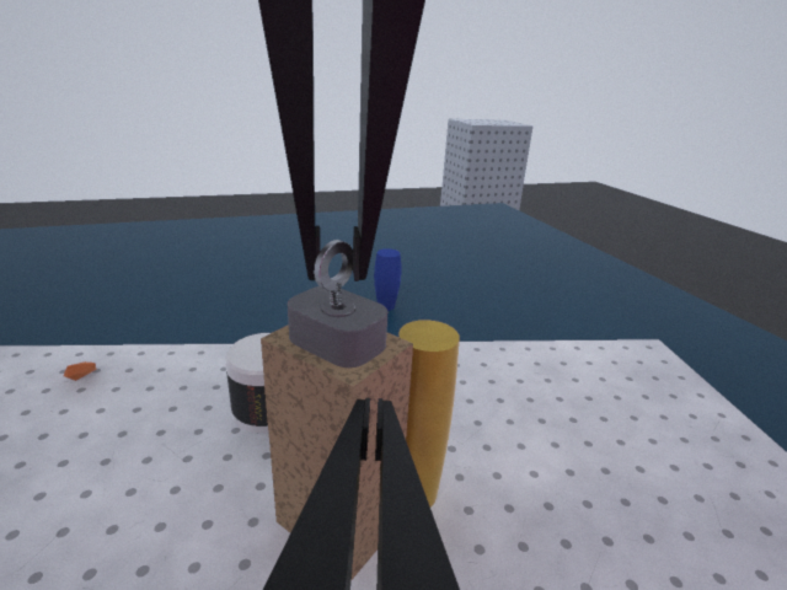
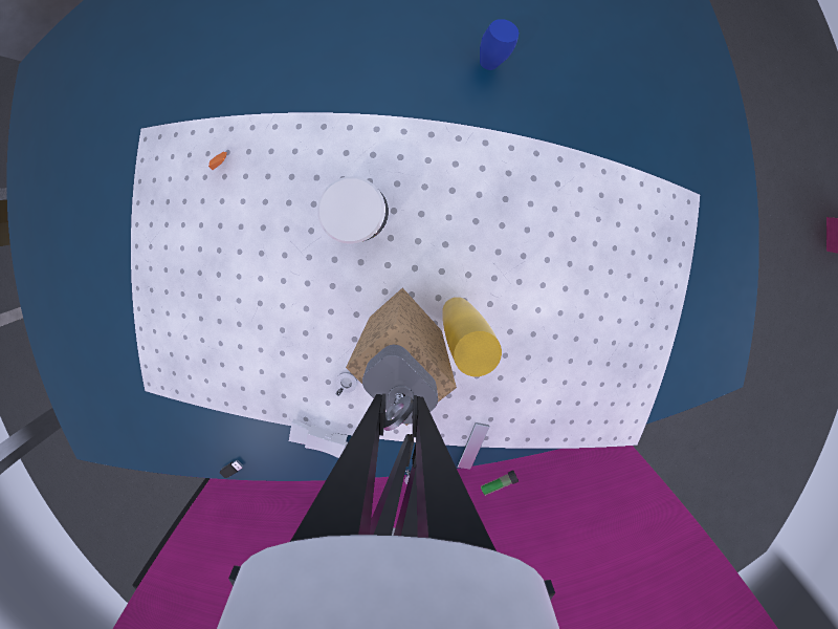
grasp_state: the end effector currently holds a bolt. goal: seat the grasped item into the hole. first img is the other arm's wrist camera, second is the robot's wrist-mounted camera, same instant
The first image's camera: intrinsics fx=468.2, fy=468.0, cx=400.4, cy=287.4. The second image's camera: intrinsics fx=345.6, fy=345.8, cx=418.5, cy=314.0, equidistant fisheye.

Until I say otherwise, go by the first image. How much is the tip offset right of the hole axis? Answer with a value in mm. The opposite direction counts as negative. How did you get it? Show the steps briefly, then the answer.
Tip at [335, 303], hole at [338, 306]
Gap along the axis ≈ 1.0 mm
Pushed straight in, it lands at [335, 305]
Its miss has a component of 2.7 px left
Scale that way ≈ 2.27 px/mm
Offset = 2.7 / 2.27 = 1.2 mm
So: -1.2
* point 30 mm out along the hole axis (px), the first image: [338, 242]
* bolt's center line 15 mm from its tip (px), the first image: [335, 272]
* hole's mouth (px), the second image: [400, 397]
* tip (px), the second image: [399, 396]
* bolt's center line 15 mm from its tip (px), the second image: [397, 410]
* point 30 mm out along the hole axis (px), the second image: [398, 425]
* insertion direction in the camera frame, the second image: [-0.01, -0.25, 0.97]
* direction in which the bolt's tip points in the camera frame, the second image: [0.00, -0.27, 0.96]
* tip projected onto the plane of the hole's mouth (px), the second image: [399, 395]
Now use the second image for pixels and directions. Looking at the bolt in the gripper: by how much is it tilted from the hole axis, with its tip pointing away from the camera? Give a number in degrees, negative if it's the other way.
-1
